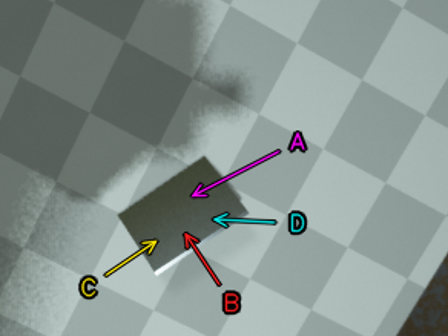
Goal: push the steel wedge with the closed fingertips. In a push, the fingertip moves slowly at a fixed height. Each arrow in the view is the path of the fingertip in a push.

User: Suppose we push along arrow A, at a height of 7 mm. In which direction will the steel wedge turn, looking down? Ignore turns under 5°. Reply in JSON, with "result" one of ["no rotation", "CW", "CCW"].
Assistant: {"result": "CCW"}
